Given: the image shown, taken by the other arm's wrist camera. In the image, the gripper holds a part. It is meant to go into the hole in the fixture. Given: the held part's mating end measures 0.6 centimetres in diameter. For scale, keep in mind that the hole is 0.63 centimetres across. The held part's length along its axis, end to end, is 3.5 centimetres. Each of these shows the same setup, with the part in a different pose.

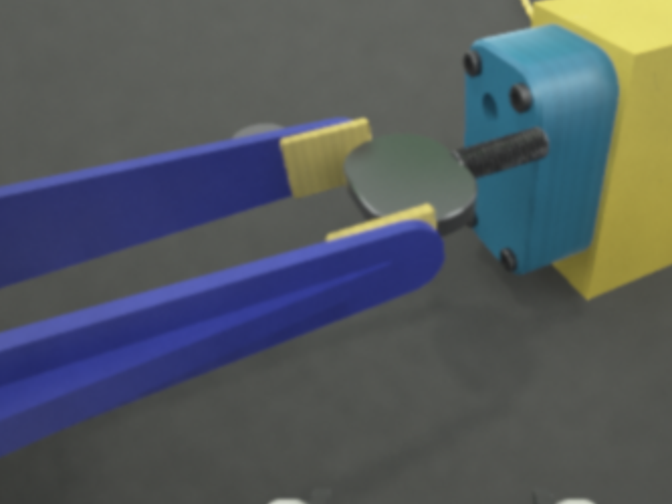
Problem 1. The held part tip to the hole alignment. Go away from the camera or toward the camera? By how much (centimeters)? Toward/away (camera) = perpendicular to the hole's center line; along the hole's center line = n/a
away, 1.87 cm
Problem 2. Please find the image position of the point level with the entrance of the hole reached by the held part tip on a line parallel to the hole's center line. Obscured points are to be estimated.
[548, 139]

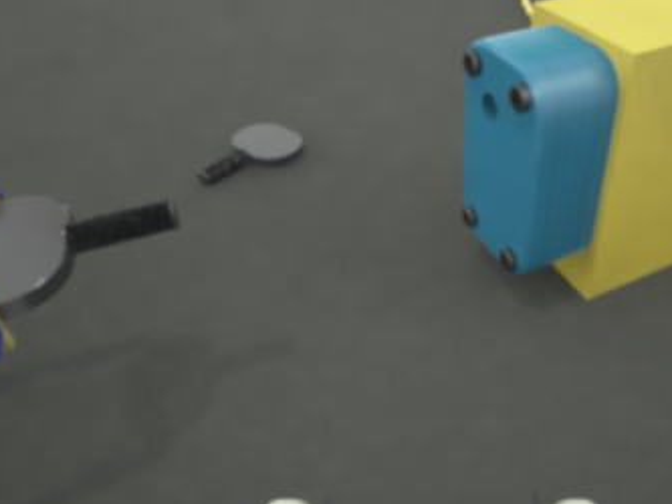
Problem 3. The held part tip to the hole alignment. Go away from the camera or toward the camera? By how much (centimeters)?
toward, 0.29 cm
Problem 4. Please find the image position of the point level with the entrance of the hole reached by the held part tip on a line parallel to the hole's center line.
[488, 126]

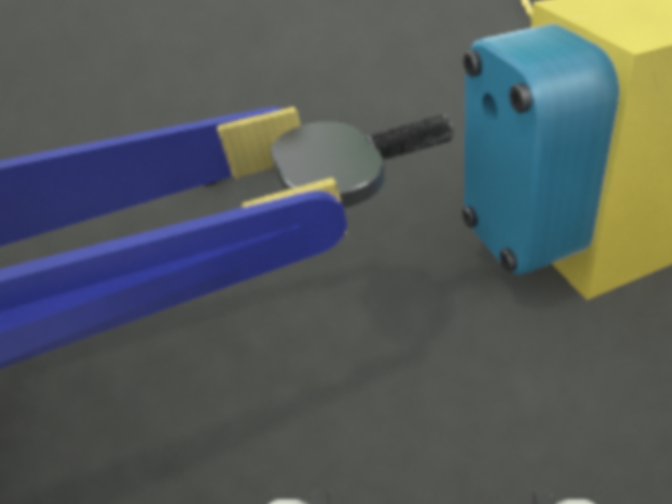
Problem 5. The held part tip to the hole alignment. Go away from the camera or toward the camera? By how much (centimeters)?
toward, 0.16 cm
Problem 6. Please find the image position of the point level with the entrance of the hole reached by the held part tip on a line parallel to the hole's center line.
[488, 116]
